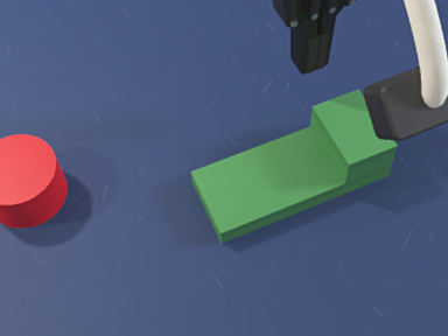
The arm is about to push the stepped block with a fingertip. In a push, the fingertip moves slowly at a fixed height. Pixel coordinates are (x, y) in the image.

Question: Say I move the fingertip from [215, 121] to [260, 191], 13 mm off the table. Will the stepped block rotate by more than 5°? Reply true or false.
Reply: true
